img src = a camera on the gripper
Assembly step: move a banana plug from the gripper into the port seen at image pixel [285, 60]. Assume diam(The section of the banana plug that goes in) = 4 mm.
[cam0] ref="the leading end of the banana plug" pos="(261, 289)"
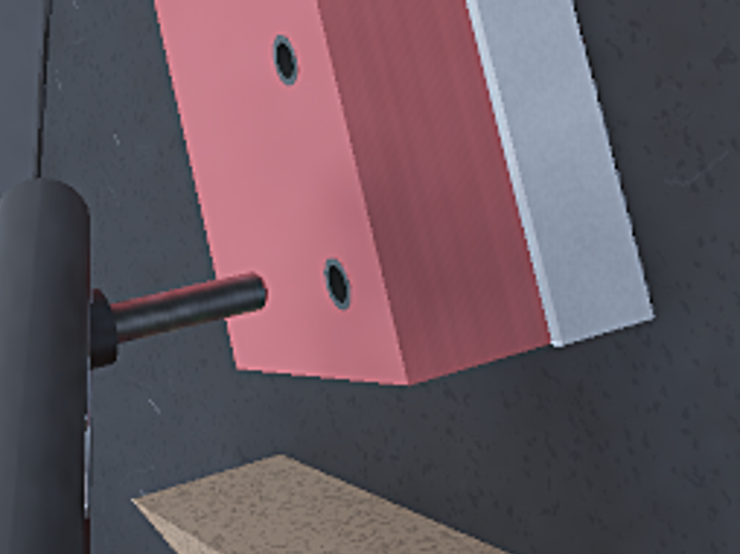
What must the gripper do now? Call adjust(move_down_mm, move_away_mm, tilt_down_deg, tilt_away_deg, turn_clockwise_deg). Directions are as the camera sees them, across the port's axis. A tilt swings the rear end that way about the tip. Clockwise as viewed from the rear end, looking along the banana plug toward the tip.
adjust(-24.3, 20.4, 2, 1, 0)
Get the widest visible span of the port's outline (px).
37 px
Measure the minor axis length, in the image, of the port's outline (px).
16 px
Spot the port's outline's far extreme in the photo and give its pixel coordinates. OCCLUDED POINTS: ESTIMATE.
(277, 63)
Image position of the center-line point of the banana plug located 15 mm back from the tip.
(130, 320)
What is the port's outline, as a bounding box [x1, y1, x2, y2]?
[276, 42, 294, 78]
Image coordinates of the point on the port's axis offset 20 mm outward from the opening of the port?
(135, 91)
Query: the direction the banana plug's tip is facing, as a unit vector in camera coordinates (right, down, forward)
[0.92, -0.13, 0.37]
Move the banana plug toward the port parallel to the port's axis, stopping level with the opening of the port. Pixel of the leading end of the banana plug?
(417, 248)
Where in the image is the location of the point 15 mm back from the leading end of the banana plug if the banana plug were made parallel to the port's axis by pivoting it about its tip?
(130, 324)
